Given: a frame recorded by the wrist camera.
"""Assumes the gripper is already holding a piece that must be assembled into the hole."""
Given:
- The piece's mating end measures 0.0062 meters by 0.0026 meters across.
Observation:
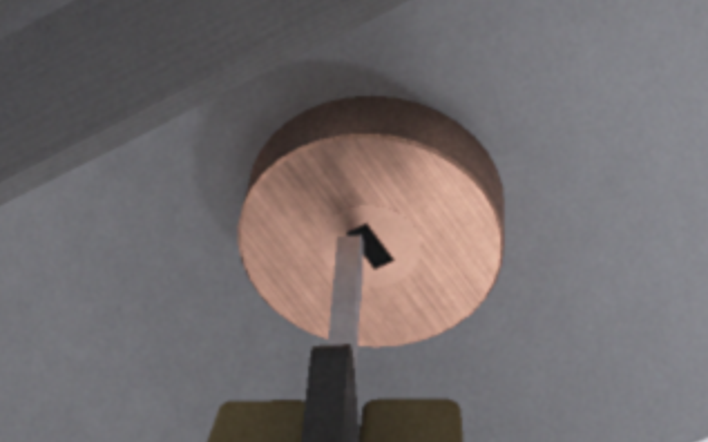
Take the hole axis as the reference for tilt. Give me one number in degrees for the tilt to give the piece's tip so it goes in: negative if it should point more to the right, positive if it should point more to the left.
-3°
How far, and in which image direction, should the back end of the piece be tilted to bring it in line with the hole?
3° to the left
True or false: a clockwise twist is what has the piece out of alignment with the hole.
True
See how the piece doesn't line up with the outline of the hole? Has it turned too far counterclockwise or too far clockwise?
clockwise
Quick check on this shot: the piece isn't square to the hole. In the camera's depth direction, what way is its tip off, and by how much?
Away from the camera, 2°
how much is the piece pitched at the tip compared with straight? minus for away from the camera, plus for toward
-2°
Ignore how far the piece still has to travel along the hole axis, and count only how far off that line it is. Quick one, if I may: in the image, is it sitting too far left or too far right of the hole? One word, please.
left
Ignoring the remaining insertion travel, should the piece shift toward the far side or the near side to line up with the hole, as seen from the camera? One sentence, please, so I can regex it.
It should shift toward the far side.
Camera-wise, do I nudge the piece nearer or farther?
farther
